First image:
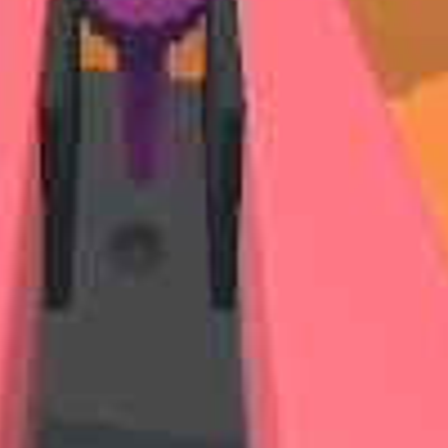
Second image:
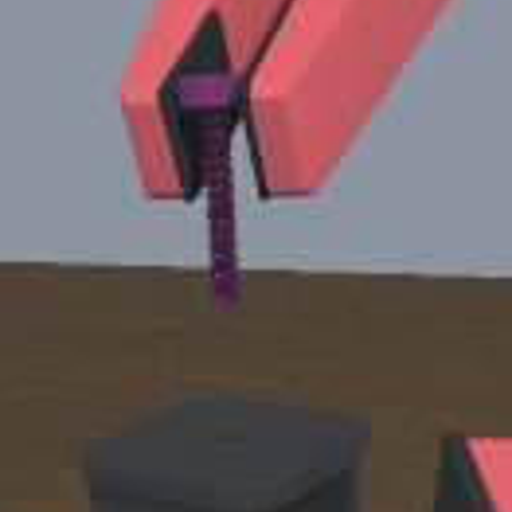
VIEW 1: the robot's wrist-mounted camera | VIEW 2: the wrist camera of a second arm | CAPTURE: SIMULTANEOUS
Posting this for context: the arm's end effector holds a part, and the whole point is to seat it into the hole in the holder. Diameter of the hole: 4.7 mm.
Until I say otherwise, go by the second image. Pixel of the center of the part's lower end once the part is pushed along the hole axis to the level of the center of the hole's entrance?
(227, 434)
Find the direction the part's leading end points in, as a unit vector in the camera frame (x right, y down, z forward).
[0.08, 0.94, 0.33]
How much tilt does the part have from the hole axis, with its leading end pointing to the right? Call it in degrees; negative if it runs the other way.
2
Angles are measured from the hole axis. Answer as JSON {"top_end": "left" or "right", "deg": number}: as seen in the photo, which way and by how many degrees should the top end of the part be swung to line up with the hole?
{"top_end": "right", "deg": 2}
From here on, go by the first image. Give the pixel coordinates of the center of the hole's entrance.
(137, 250)
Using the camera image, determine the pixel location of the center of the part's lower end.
(141, 163)
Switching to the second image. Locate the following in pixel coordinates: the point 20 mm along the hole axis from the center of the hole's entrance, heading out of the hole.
(233, 291)
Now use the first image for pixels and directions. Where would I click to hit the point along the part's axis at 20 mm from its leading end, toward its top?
(142, 37)
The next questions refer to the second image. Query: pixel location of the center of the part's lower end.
(226, 303)
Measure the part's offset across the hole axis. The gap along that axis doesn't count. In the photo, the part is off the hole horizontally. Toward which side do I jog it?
The right side
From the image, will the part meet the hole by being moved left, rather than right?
No
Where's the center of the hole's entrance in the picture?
(234, 434)
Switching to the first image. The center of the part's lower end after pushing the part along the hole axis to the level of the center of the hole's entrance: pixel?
(149, 251)
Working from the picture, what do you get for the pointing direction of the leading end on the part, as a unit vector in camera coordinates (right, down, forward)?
[0.00, 0.54, 0.84]
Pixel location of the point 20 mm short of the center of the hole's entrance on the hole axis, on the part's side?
(128, 153)
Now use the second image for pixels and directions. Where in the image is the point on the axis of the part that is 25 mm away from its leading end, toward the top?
(215, 110)
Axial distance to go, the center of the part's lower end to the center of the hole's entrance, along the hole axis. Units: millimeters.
18 mm
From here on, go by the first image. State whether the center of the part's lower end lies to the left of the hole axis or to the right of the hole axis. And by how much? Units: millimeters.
right, 1 mm
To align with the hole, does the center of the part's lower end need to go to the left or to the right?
left
